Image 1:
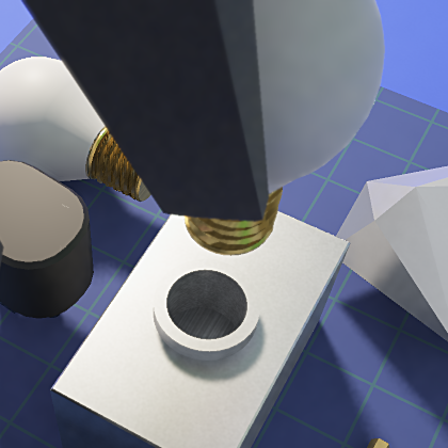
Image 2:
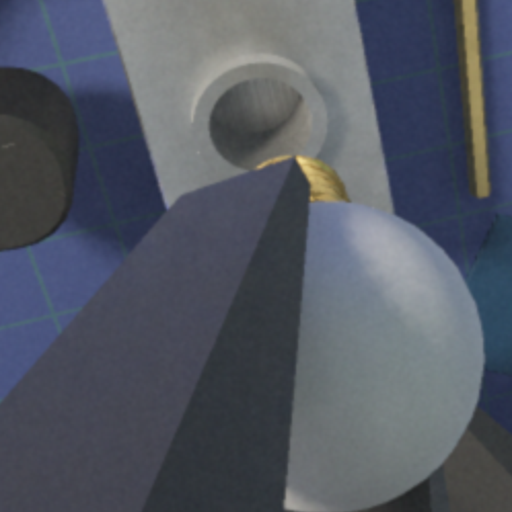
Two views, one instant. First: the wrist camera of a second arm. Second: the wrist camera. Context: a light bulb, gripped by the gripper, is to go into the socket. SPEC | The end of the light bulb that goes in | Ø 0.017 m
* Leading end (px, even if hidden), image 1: [228, 220]
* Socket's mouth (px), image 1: [206, 303]
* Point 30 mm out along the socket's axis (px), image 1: [219, 221]
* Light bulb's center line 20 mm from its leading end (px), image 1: [240, 147]
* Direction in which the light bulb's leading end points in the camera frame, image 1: [0.01, 0.49, 0.87]
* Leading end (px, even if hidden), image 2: [290, 203]
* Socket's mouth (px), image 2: [261, 125]
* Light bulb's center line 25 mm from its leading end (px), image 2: [314, 294]
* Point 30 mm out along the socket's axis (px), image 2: [280, 205]
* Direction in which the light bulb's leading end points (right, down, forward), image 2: [-0.23, -0.45, 0.87]
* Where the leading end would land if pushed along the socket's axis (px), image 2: [268, 121]
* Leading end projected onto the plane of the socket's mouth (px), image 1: [213, 305]

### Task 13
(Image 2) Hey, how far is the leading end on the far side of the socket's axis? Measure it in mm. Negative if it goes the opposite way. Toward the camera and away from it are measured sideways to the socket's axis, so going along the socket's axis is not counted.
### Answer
-0.4

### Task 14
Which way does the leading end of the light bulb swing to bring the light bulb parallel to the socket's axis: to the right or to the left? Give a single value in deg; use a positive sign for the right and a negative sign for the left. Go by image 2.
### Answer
0

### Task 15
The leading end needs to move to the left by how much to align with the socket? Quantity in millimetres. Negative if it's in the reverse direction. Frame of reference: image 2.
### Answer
1.5

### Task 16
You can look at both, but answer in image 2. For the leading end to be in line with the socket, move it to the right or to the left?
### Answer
Left
